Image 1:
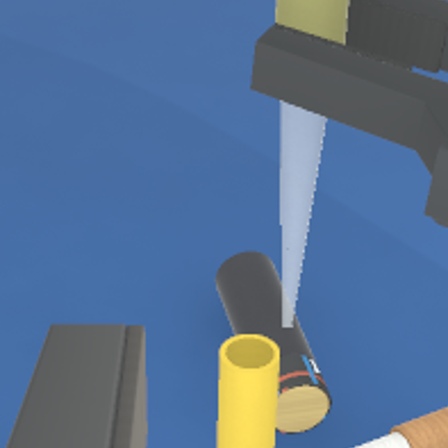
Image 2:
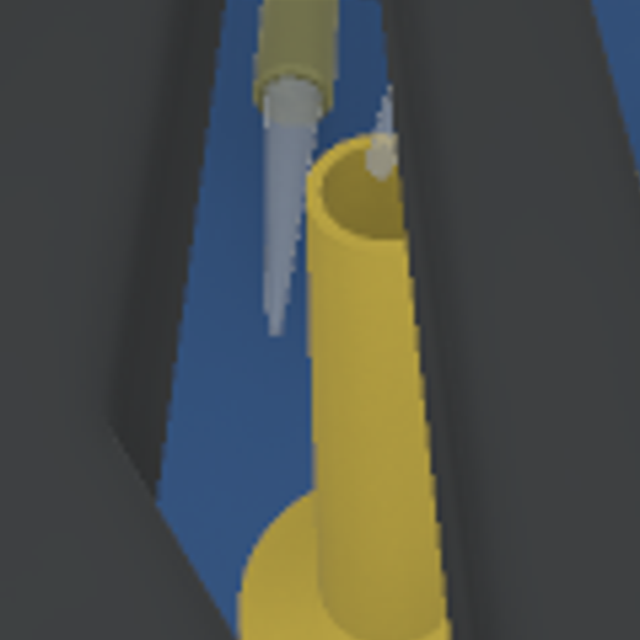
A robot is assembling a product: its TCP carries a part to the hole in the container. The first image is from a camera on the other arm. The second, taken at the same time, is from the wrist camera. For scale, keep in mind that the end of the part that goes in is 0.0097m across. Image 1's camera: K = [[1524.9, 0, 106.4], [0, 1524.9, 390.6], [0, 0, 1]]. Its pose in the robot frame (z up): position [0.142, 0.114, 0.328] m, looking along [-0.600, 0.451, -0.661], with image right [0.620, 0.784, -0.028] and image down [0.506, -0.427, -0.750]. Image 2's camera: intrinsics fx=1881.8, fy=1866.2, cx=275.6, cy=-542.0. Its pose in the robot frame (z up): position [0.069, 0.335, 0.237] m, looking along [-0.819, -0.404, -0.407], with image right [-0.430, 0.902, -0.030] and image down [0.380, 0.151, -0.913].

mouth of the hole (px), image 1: (249,353)
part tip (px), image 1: (287,326)
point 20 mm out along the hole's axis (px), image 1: (253,278)
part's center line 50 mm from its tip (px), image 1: (305,83)
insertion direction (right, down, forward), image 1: [0.03, 0.75, 0.66]
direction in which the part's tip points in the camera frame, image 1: [-0.03, 0.93, 0.36]
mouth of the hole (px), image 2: (383,191)
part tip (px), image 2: (376,169)
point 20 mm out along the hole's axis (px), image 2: (381,1)
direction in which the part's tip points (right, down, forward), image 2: [-0.31, 0.90, 0.29]
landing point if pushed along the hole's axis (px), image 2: (377,271)
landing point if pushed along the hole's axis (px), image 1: (284,365)

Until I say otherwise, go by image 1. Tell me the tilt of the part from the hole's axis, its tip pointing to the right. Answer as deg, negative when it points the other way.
-1.0

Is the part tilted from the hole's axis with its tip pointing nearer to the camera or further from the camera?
nearer

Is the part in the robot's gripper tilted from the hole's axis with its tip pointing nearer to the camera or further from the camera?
nearer

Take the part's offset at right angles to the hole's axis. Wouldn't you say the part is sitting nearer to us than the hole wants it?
Yes

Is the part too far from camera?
No
